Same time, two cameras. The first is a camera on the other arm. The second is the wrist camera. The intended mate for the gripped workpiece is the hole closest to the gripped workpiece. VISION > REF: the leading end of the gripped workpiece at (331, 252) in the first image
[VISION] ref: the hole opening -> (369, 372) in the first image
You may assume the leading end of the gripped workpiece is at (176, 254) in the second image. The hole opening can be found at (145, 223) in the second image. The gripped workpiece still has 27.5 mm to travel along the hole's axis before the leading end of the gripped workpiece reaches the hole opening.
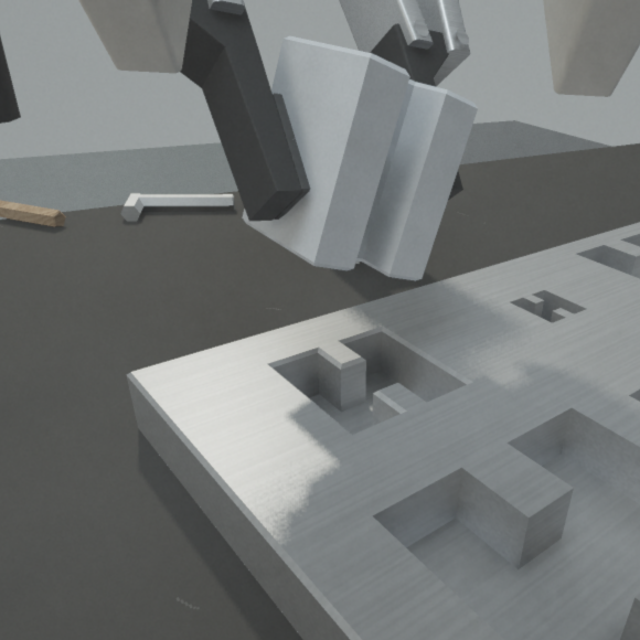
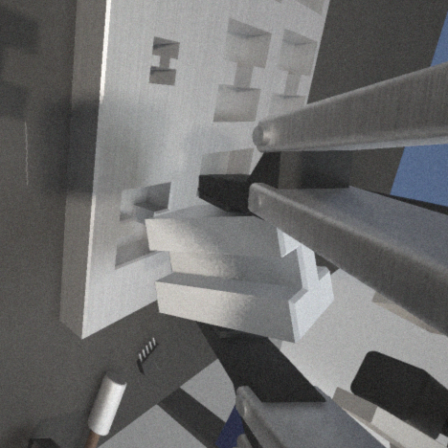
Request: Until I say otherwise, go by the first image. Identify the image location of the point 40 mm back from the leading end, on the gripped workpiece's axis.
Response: (378, 85)

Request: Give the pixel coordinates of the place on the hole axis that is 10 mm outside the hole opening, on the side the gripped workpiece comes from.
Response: (369, 338)

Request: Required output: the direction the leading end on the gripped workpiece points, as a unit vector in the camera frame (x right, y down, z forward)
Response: [-0.32, 0.89, 0.32]

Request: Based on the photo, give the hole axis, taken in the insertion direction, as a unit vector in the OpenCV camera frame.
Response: [-0.06, 0.85, 0.53]

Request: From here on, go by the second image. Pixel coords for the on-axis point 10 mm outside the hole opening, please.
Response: (163, 230)

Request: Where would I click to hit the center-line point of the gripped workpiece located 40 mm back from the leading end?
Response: (295, 262)

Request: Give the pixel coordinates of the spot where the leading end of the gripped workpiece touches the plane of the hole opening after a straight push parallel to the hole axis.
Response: (122, 230)

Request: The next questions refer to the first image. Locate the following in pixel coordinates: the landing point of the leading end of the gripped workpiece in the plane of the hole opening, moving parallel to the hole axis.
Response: (333, 348)

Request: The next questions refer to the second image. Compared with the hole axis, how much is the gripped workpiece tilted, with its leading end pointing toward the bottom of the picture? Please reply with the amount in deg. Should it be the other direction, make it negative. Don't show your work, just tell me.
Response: 18

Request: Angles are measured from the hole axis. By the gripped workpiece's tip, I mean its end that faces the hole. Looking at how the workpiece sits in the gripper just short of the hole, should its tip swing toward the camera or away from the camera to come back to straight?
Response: Its tip should swing 8° toward the camera.

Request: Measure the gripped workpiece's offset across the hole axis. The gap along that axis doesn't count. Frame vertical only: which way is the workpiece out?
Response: Toward the bottom

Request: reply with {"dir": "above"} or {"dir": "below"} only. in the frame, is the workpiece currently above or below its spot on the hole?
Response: {"dir": "below"}

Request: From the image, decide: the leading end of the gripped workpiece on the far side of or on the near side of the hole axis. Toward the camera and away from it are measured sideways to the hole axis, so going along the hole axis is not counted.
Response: near side

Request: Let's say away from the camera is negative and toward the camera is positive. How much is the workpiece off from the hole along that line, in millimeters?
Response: +14.2 mm

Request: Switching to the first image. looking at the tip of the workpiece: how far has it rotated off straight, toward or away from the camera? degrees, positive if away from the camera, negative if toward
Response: -11°

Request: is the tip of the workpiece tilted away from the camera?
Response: no
